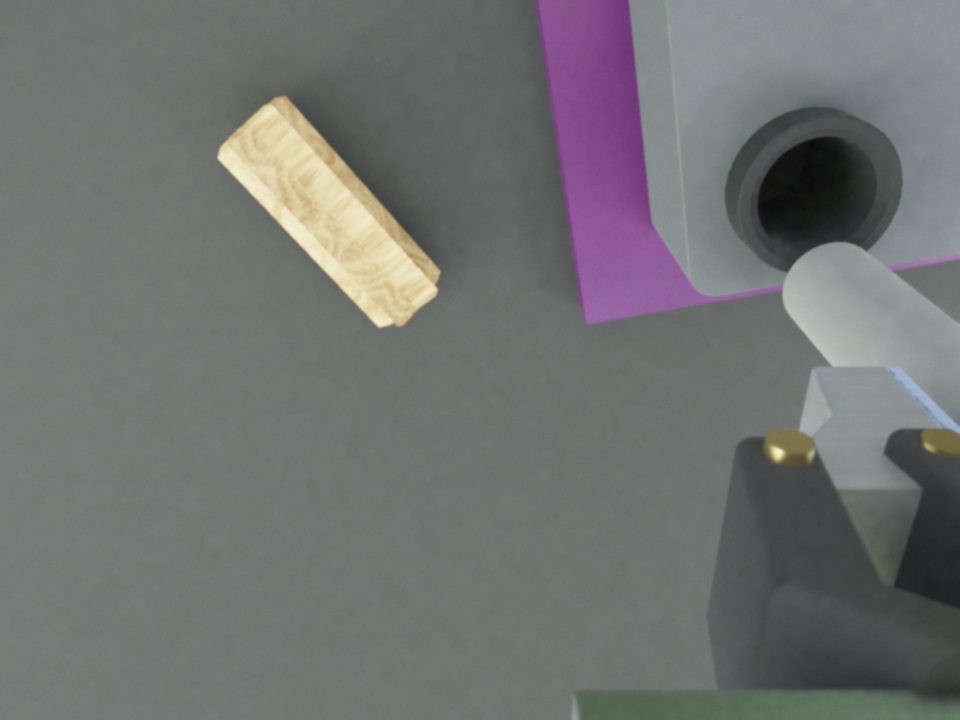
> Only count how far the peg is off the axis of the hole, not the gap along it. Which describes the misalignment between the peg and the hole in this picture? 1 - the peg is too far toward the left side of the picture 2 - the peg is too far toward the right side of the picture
2
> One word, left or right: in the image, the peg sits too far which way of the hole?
right
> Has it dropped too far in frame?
Yes
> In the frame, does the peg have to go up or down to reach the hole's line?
It has to go up in the frame.
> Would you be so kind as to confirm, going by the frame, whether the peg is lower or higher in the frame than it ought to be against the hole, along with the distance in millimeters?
Lower, 17 mm
